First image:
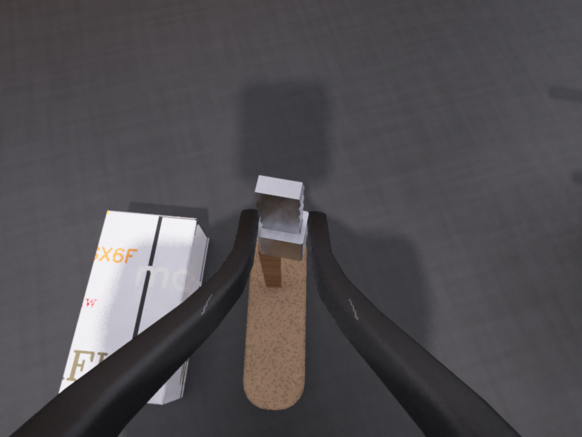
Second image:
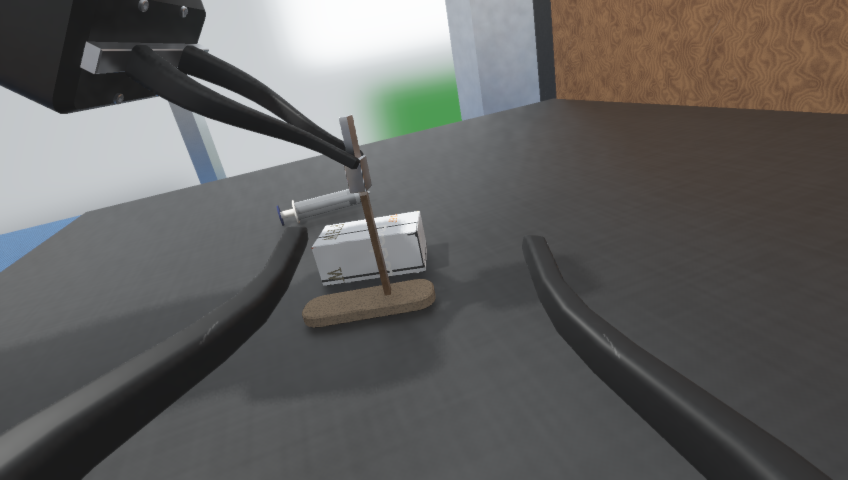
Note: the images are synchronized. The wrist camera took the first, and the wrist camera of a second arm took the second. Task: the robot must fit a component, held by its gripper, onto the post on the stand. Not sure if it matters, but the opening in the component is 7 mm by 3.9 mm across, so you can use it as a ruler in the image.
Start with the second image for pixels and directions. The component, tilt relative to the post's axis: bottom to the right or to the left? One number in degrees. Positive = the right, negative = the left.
-2
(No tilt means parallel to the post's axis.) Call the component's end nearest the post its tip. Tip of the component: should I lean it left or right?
Right.
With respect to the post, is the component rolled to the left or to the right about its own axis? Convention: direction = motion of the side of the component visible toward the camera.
left
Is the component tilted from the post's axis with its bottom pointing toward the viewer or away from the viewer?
toward
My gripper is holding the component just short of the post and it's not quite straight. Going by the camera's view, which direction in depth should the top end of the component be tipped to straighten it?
Toward the camera
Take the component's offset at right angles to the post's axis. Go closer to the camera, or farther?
Farther.
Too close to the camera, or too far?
Too close.
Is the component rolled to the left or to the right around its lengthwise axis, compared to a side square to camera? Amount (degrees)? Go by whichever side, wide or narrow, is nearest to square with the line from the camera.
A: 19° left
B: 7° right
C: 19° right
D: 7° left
A
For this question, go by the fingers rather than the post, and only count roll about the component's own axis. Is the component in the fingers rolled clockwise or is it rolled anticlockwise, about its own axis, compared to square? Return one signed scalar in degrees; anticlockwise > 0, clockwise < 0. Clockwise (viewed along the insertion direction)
-10
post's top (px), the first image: (269, 246)
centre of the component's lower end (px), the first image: (284, 243)
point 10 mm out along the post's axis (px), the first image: (268, 236)
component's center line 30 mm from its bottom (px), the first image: (280, 201)
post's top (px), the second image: (363, 193)
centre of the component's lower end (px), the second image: (361, 189)
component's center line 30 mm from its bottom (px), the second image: (348, 131)
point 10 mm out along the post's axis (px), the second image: (359, 175)
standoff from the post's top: 0.36 cm
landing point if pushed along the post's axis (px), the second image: (362, 196)
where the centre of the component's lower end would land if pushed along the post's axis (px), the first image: (284, 246)
